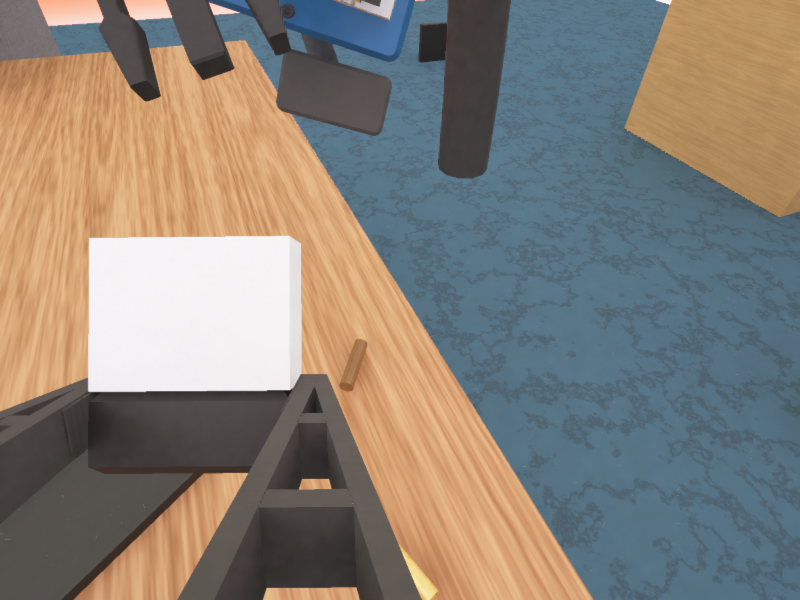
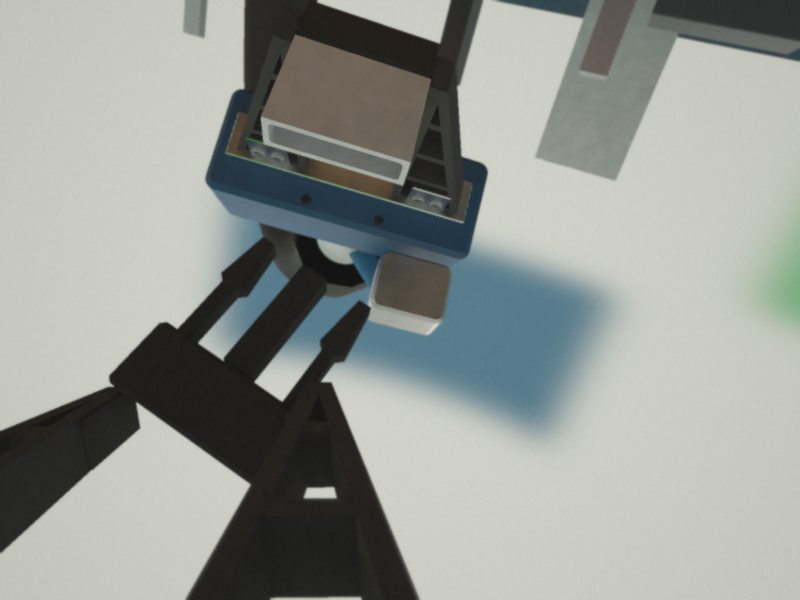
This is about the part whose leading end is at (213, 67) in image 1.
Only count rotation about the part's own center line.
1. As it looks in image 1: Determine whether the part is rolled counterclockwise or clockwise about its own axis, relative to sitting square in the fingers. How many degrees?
counterclockwise, 12°

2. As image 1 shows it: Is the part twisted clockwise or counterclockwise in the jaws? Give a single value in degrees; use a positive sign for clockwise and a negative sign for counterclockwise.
-12

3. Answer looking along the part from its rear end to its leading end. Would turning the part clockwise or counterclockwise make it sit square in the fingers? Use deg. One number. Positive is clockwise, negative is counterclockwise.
-12
